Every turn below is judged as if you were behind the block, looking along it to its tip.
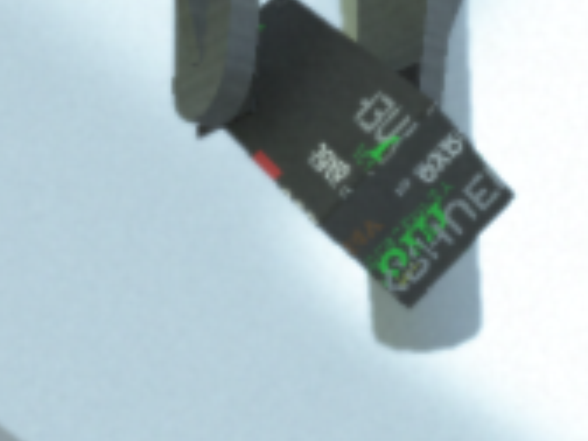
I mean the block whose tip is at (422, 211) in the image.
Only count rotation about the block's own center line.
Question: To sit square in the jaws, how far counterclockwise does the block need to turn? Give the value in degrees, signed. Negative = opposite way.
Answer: -25
